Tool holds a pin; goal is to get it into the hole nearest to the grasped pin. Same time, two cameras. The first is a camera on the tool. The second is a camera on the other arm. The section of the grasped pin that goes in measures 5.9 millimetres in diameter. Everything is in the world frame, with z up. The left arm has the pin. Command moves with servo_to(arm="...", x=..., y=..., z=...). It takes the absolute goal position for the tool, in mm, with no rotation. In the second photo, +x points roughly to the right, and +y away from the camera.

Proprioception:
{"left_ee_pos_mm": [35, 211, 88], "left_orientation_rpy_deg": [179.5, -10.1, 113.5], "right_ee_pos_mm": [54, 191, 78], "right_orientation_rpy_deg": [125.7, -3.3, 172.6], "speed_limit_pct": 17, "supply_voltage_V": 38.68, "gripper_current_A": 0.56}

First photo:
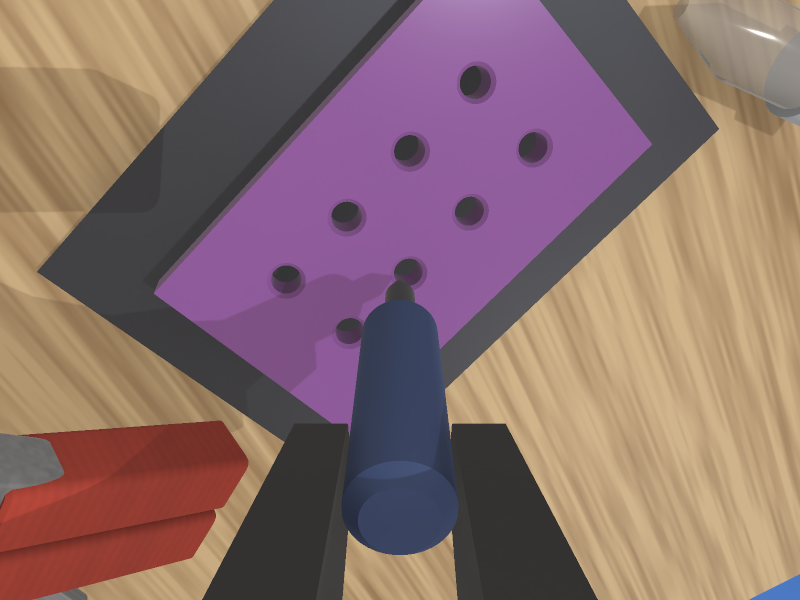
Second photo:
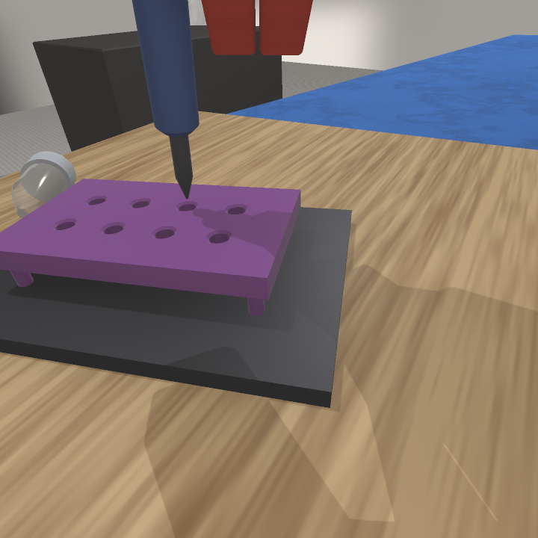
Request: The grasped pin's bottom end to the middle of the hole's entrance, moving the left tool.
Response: servo_to(arm="left", x=34, y=214, z=84)
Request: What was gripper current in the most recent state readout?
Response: 0.56 A
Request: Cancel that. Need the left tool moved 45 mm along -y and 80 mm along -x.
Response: servo_to(arm="left", x=-45, y=166, z=88)
